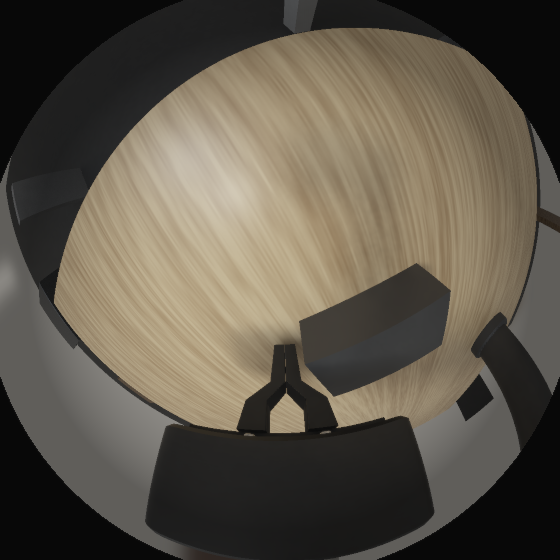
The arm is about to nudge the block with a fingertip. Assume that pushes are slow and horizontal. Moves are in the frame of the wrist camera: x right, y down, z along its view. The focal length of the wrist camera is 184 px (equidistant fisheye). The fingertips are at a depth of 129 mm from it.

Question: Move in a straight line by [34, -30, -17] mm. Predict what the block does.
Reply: It slides, and turns clockwise by about 25° (seen from above).

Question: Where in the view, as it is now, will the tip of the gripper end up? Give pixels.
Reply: [339, 315]

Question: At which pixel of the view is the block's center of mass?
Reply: [378, 336]

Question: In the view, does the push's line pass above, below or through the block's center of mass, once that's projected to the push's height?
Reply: Above it
